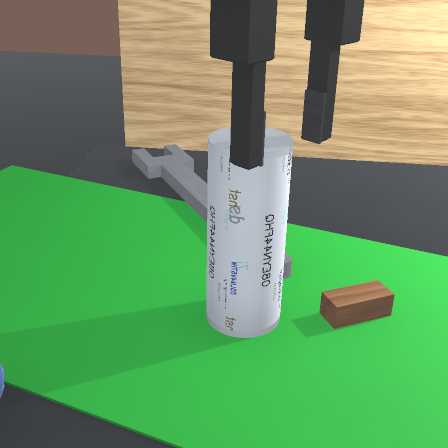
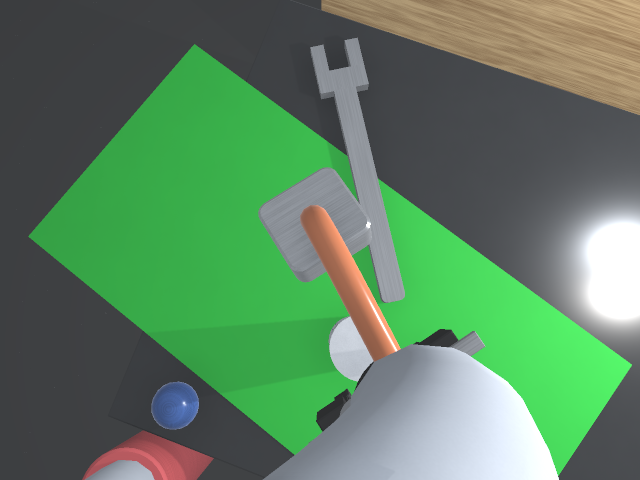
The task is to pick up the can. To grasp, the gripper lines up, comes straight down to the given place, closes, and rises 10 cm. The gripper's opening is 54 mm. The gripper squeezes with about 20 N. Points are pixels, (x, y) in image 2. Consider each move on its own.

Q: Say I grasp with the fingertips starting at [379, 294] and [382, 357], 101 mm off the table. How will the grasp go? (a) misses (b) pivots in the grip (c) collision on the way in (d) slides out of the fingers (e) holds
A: c

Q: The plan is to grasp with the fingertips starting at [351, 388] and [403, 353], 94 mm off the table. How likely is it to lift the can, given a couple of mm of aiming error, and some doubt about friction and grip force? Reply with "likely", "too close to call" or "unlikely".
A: unlikely
